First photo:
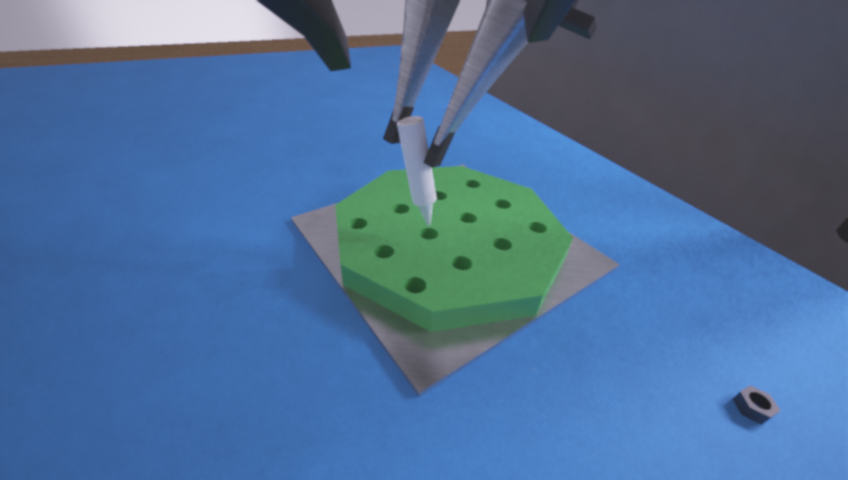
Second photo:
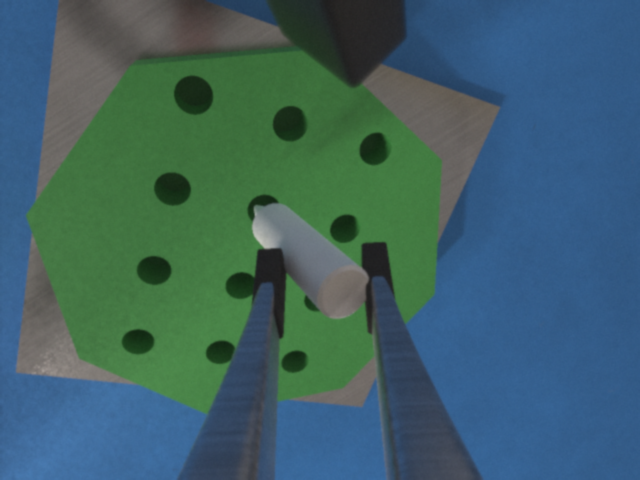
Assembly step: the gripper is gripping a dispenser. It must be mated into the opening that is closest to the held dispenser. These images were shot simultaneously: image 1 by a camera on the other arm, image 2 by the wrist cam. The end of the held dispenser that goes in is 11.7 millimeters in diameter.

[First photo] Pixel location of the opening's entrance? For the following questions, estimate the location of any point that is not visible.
(428, 233)

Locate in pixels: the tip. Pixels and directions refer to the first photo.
(428, 224)

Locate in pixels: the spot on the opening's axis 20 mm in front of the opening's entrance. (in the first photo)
(430, 211)

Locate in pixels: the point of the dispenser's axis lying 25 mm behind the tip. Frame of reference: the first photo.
(423, 192)

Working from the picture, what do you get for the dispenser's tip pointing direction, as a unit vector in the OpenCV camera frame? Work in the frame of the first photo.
[0.16, 0.84, 0.52]

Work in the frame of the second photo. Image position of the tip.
(256, 207)

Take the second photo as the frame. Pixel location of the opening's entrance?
(264, 210)

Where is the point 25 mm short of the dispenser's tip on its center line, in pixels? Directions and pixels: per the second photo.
(279, 230)

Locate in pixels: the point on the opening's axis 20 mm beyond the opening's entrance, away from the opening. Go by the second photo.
(269, 229)

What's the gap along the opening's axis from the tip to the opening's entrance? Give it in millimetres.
15 mm

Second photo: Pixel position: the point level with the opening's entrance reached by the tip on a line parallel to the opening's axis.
(253, 195)

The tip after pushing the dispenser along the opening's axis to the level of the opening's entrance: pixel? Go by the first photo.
(427, 240)

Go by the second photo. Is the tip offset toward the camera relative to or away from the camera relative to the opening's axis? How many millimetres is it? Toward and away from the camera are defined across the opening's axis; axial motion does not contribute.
toward, 8 mm

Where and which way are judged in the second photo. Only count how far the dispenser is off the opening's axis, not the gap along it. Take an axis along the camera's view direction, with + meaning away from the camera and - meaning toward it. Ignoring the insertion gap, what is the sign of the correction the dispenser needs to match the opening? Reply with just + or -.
+

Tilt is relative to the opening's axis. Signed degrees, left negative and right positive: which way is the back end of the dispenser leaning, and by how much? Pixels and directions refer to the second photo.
+14°

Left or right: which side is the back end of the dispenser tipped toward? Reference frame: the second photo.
Right

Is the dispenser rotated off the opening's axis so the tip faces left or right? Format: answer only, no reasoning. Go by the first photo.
right

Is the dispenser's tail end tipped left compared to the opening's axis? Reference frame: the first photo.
yes
